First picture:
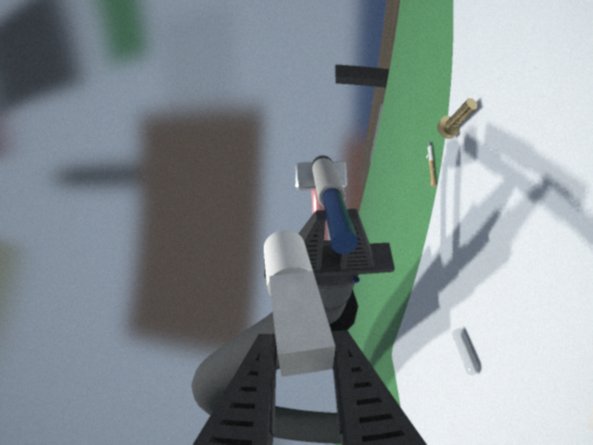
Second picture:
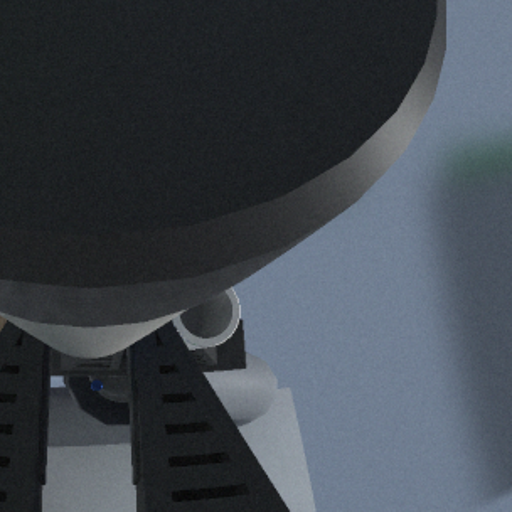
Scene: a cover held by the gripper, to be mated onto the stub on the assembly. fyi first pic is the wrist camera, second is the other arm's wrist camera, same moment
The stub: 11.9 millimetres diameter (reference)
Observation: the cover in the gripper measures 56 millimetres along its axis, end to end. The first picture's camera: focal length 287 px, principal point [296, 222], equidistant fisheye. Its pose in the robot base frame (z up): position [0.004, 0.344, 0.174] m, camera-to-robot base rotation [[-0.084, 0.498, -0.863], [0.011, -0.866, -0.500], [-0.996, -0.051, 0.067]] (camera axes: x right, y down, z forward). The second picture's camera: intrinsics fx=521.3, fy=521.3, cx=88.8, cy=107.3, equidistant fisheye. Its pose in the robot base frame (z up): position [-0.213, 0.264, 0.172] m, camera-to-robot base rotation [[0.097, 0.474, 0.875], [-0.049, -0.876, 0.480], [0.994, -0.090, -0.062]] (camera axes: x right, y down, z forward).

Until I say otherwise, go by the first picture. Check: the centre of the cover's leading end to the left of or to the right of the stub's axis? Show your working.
Leading end at [284, 247], stub at [344, 243]
Gap along the axis ≈ 5.6 mm
Pushed straight on, it lands at [284, 239]
Its miss has a component of 59.7 px to the left
Scale that way ≈ 2.3 px/mm
Offset = 59.7 / 2.3 = 26.0 mm
Answer: Left
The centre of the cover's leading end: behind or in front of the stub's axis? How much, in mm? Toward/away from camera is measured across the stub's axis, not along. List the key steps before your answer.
Leading end at [284, 247], stub at [344, 243]
Gap along the axis ≈ 5.6 mm
Pushed straight on, it lands at [284, 239]
Its miss has a component of 10.6 px toward the viewer
Scale that way ≈ 1.9 px/mm
Offset = 10.6 / 1.9 = 5.6 mm
Answer: 5.6 mm in front
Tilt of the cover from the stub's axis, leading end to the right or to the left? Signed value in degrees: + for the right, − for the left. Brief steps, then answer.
Leading end at [284, 247]
50 mm back along its center line: [303, 345]
If it were straight, that would be at [280, 347]
The difference has a component of 22.6 px to the right
At about 3.52 px/mm, that's 22.6 / 3.52 = 6.4 mm
Its tail end leans asin(6.4 / 50) = 7° that way, so its leading end points to the left
Answer: -7
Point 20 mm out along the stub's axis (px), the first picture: [352, 272]
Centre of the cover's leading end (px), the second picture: [206, 310]
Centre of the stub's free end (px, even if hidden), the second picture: [89, 325]
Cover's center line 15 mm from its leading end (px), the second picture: [186, 317]
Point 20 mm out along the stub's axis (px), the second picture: [89, 331]
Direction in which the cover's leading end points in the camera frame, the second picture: [0.13, -0.47, -0.87]
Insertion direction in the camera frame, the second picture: [0.00, -0.48, -0.88]
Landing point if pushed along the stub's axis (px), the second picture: [211, 307]
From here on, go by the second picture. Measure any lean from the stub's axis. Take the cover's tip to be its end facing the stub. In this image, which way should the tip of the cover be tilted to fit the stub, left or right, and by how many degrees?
Left, 7 degrees
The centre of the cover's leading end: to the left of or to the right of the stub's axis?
Right
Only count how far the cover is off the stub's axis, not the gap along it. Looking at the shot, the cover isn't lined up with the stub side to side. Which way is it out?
Right
